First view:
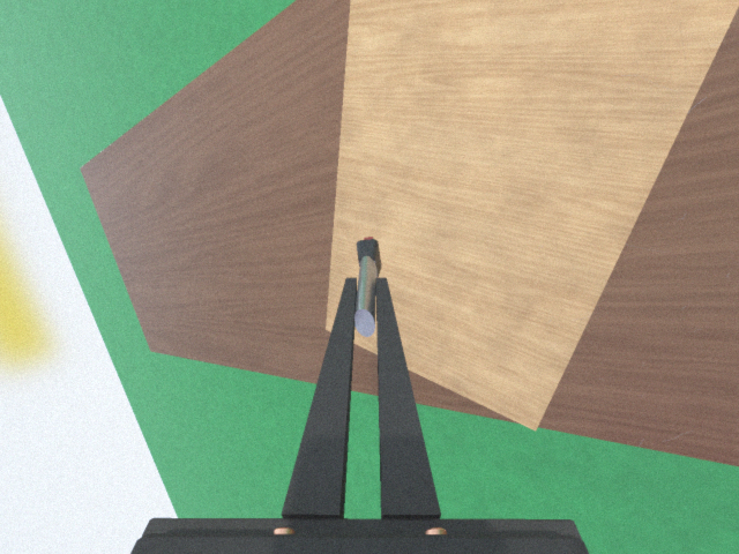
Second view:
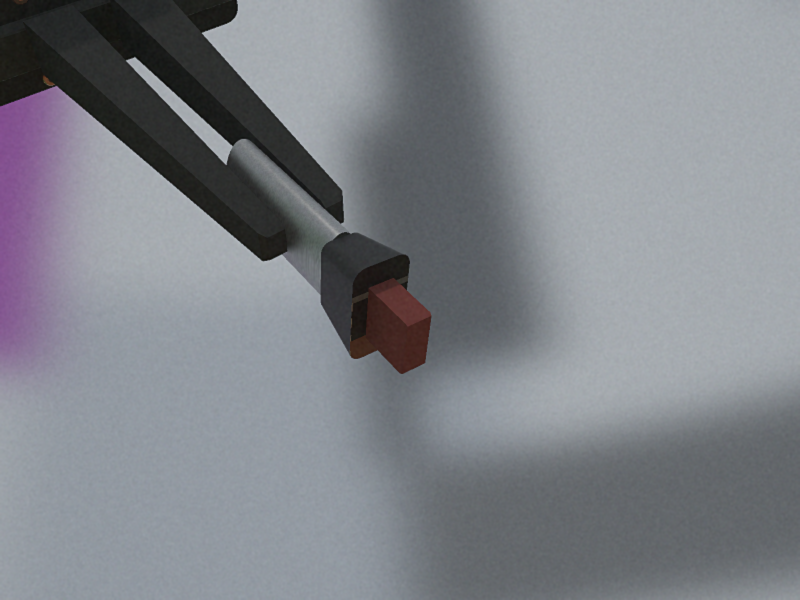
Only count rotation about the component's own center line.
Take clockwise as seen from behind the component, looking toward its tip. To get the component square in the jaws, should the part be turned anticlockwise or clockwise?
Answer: Clockwise
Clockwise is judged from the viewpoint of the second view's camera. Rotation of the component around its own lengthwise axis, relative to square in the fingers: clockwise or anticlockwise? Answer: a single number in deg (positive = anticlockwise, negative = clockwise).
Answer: -8
